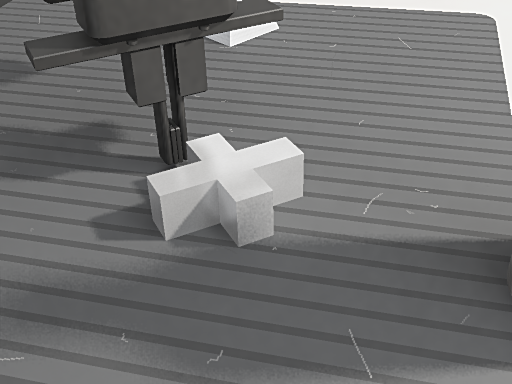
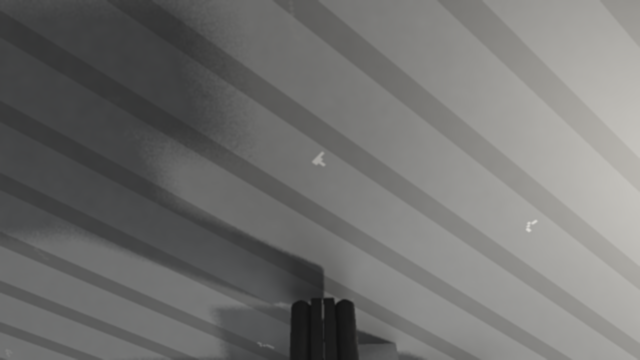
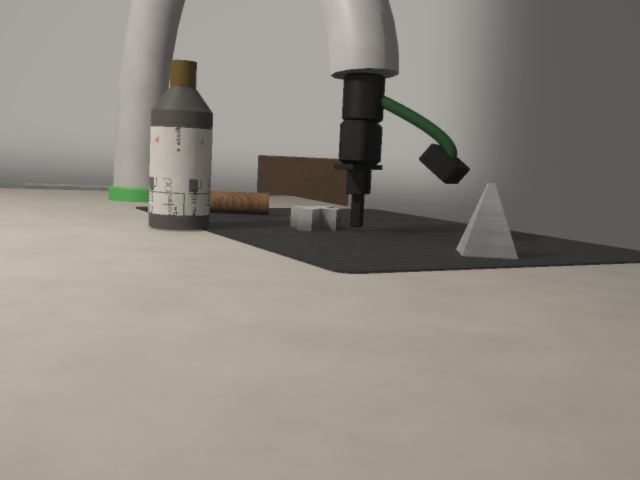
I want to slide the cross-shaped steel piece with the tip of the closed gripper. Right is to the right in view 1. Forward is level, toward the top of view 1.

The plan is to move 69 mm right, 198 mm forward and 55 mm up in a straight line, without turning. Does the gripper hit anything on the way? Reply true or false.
false
